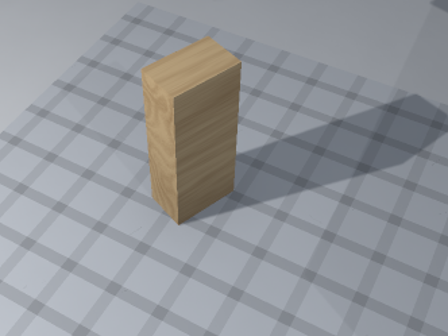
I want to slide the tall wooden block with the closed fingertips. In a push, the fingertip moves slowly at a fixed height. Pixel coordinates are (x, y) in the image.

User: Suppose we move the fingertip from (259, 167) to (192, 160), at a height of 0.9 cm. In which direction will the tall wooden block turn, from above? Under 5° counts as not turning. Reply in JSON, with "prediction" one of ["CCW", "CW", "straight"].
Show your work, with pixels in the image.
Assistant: In the image, it goes mostly left.
The center of mass is at (192, 136). Projected to the push's height, it's at (192, 185).
The push's line passes above the center of mass.
Pushing left, above the center of mass, turns it counterclockwise.
Answer: {"prediction": "CCW"}
